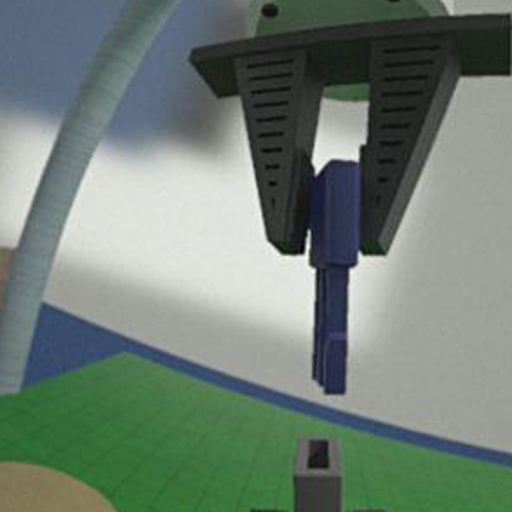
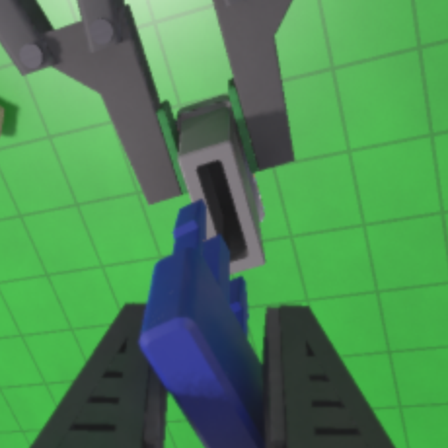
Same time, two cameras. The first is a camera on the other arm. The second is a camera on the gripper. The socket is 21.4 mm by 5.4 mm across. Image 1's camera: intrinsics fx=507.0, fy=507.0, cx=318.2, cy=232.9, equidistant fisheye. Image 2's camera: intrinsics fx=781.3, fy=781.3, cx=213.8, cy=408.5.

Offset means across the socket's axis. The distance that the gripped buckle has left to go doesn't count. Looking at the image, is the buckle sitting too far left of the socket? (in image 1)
No
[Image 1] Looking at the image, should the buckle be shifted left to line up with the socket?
Yes
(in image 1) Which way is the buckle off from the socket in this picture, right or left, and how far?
Right, 2.2 mm
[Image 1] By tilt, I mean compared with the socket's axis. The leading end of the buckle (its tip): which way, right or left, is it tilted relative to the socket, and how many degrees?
Left, 2°
